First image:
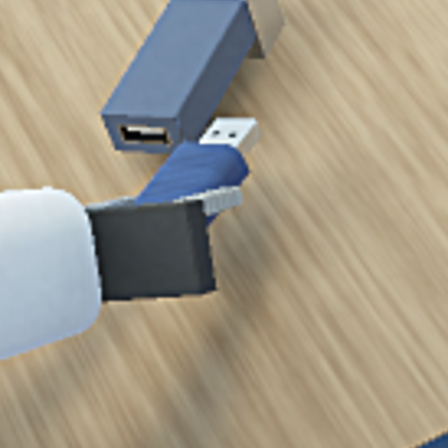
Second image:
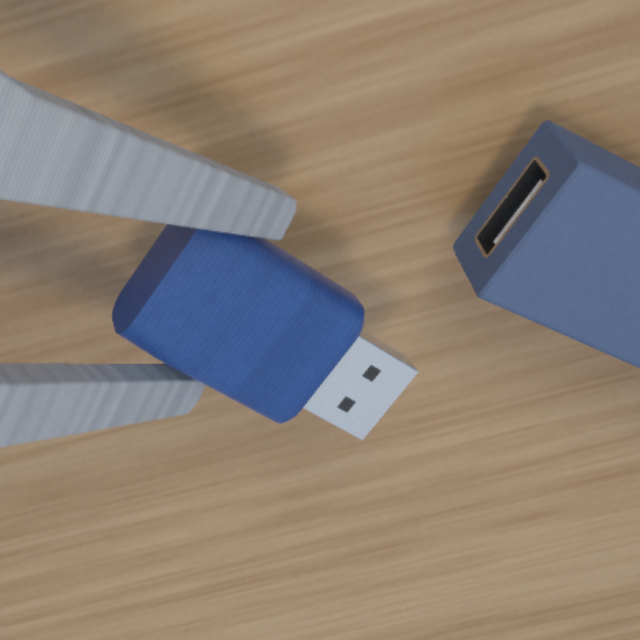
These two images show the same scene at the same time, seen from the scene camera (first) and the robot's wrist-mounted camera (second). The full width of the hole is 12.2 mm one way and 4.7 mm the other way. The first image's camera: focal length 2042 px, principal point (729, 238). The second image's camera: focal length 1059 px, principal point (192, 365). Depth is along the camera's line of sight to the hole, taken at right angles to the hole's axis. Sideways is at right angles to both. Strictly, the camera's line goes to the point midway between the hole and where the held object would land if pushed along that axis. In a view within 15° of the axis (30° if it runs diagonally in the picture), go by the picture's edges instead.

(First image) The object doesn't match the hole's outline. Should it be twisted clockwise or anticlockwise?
clockwise
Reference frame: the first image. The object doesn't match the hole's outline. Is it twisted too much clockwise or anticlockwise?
anticlockwise
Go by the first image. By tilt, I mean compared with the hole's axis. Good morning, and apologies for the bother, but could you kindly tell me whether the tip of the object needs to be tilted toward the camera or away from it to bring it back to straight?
Away
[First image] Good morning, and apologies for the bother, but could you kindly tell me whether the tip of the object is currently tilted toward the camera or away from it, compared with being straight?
Toward
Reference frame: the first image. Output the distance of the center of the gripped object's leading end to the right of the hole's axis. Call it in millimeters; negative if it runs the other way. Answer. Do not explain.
18.7
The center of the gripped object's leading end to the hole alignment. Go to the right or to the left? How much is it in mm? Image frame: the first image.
18.7 mm left
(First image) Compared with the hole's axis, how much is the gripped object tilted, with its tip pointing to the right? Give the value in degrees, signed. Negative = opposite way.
7
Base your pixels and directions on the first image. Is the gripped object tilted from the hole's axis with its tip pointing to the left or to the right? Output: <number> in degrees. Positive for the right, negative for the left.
7
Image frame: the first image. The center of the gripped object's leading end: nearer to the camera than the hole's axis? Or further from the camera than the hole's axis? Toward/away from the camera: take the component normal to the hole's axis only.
nearer
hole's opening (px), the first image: (144, 134)
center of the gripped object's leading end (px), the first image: (240, 126)
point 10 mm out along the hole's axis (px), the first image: (128, 162)
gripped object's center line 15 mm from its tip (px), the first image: (208, 166)
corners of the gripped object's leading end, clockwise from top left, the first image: (216, 118), (256, 119), (264, 133), (224, 132)
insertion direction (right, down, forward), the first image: [0.20, -0.70, 0.69]
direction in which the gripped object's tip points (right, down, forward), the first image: [0.35, -0.67, 0.65]
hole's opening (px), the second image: (510, 207)
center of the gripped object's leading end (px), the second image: (385, 399)
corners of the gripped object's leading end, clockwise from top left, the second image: (407, 356), (420, 372), (363, 441), (352, 424)
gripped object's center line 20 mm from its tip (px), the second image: (268, 331)
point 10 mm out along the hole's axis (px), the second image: (446, 176)
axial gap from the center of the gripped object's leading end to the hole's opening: 2.0 mm
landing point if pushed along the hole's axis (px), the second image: (398, 403)
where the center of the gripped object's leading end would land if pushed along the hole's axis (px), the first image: (243, 120)
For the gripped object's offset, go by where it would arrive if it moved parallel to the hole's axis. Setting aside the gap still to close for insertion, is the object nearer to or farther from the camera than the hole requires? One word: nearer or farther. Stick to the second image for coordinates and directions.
farther
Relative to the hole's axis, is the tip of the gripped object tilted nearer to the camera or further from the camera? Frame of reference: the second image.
further
